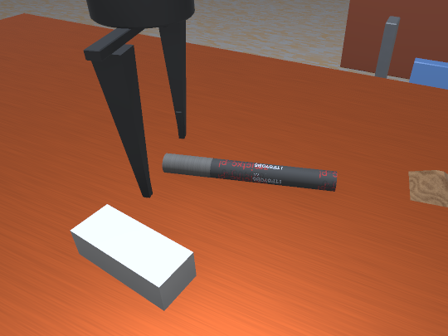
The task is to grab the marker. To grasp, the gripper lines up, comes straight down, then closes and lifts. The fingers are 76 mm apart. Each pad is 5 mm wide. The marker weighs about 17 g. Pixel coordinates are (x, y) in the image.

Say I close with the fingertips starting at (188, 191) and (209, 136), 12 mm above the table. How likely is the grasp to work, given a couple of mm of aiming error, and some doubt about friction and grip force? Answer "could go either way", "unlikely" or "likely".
could go either way
